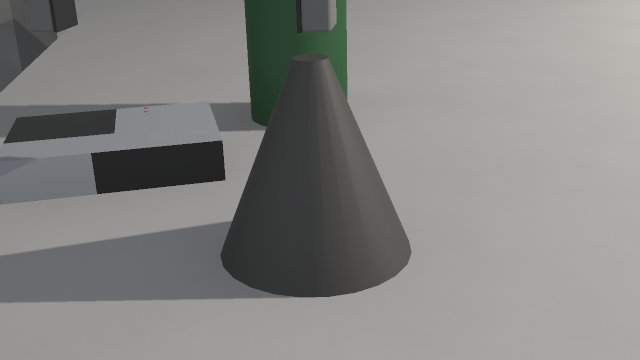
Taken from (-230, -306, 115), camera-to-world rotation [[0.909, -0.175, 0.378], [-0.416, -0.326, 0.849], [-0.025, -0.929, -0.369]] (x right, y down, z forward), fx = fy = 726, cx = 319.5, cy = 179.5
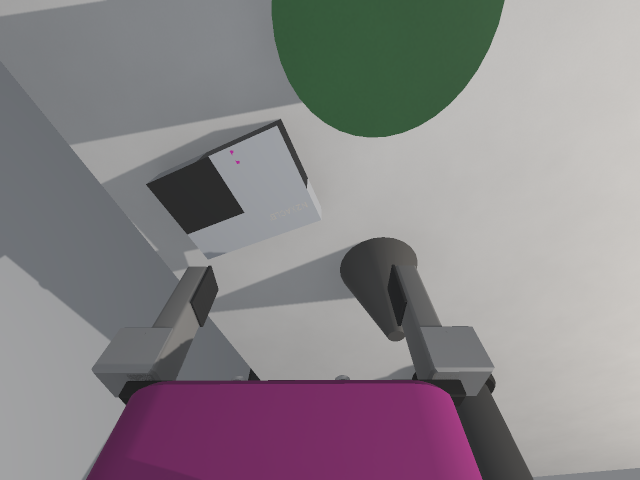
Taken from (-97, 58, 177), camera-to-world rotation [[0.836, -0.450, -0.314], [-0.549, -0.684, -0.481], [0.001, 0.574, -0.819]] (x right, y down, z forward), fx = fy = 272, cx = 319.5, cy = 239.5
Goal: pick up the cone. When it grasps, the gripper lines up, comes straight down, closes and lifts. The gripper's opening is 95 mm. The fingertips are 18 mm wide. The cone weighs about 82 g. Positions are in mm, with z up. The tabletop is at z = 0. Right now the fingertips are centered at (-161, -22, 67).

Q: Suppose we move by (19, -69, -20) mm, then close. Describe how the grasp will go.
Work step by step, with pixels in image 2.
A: Open fingertips: (315, 308) and (449, 307)
Their height above the table: 47 mm
Way in: clear.
The fingers overlap it by 20 mm from their tips.
Width at the pads: 27 mm
Once gripped, the pads press on it about 20° from head-on.
Weight: about 82 g
Center of mass: (382, 285), 4 mm horizontally from the middle of where it's gripped
The pads can hold that.
Answer: It's held firmly, and lifts cleanly.
